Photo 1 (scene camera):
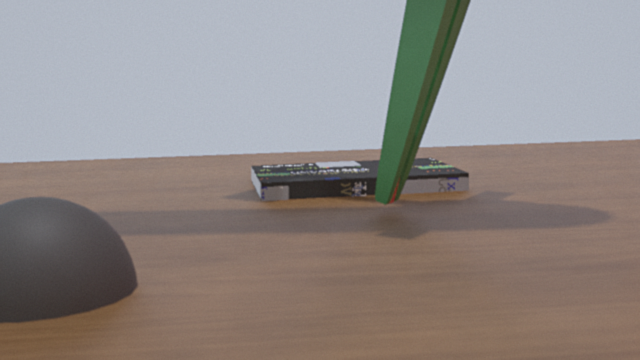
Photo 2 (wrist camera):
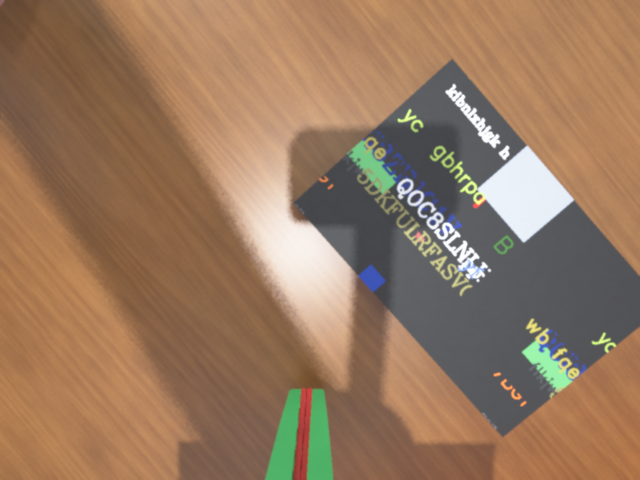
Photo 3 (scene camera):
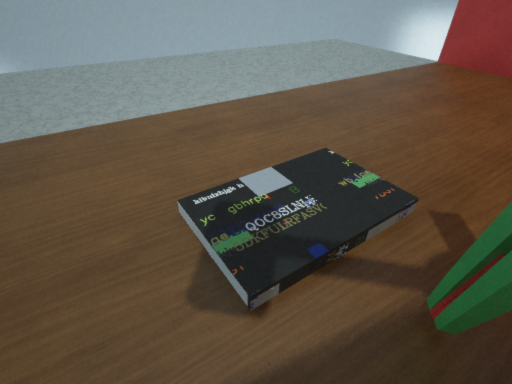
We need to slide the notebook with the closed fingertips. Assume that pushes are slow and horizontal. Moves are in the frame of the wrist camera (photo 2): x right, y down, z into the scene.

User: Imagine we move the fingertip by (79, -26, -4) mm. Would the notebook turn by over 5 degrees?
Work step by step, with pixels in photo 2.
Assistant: The push goes from (307, 393) to (497, 335).
In photo 2, it goes mostly right.
The center of mass is at (472, 252).
The push's line passes below the center of mass.
Pushing right, below the center of mass, turns it counterclockwise.
Answer: Yes.
